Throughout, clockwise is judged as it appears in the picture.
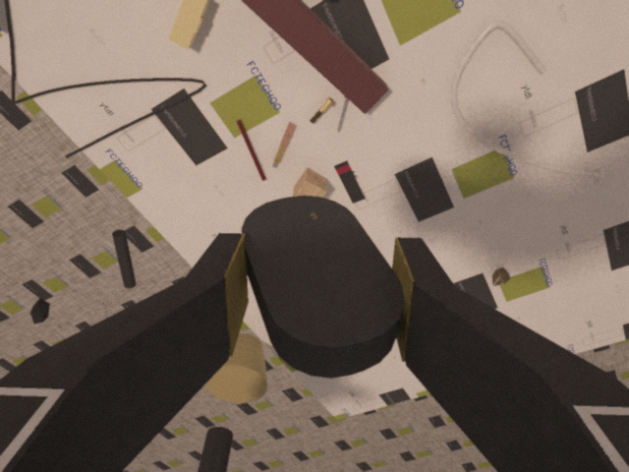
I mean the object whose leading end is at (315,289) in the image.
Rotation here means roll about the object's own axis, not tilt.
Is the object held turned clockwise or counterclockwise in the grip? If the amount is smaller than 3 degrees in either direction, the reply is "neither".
counterclockwise
